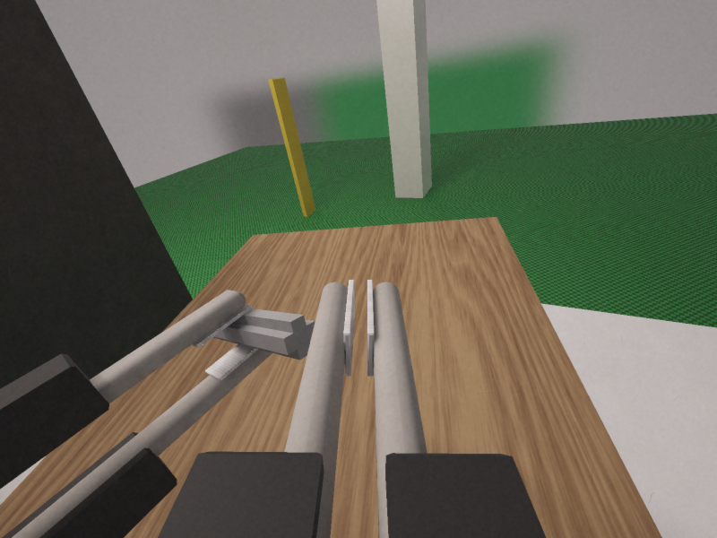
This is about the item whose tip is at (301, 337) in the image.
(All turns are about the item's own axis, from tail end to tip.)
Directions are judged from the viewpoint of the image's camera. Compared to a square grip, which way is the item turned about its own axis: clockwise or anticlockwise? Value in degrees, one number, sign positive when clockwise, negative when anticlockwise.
14.3

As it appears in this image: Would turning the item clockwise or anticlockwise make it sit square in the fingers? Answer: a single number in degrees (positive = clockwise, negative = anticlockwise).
-14.3

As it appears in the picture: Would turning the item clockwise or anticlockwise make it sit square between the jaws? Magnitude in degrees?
Anticlockwise, 14.3°
